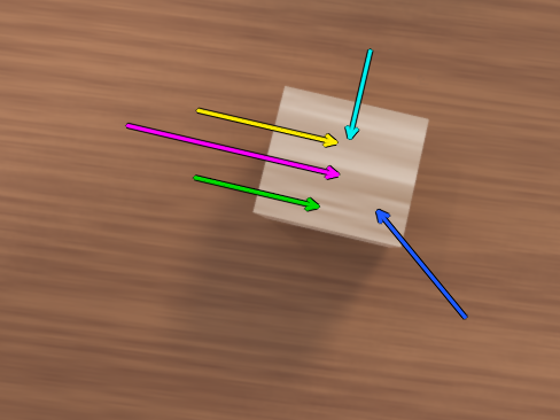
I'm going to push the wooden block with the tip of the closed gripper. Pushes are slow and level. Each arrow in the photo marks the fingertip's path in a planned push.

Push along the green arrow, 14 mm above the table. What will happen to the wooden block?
It slides, and turns counterclockwise by about 30° (seen from above).
